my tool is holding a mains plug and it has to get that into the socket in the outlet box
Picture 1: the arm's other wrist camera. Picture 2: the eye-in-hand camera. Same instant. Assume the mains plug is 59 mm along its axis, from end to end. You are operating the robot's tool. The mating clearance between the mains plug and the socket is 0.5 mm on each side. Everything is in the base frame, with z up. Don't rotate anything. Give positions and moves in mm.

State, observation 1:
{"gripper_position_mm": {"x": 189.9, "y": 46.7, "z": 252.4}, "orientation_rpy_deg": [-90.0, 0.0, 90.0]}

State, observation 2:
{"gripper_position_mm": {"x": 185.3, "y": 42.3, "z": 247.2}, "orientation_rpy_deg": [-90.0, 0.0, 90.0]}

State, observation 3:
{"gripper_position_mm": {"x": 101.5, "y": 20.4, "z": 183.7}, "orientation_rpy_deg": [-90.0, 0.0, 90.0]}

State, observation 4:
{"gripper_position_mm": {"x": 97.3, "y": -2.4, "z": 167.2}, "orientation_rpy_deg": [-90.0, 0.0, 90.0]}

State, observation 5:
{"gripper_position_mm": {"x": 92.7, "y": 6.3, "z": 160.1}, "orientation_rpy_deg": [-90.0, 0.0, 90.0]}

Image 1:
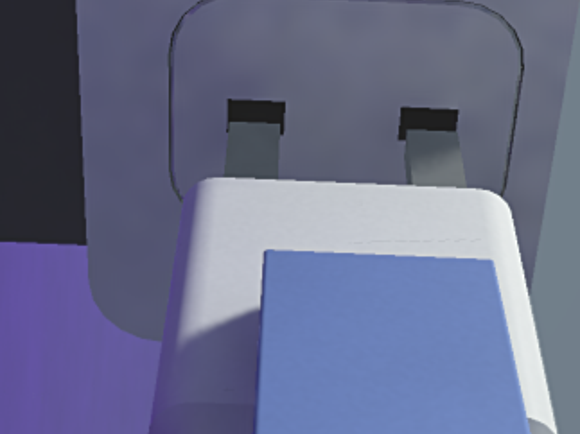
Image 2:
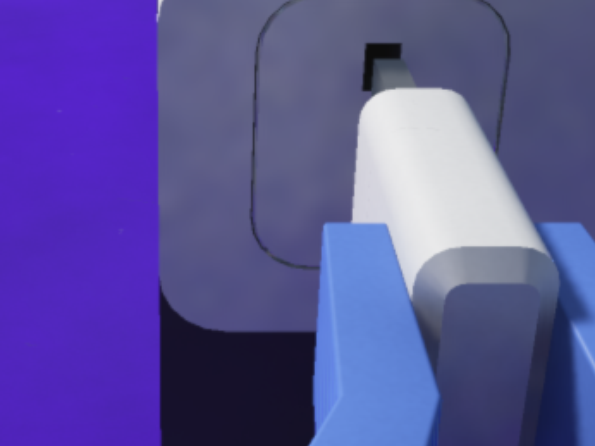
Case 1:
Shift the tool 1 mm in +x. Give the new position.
{"x": 93.7, "y": 6.3, "z": 160.1}
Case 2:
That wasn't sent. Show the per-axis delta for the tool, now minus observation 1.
{"x": -97.2, "y": -40.4, "z": -92.3}
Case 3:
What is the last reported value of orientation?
[-90.0, 0.0, 90.0]
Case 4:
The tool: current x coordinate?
92.7 mm
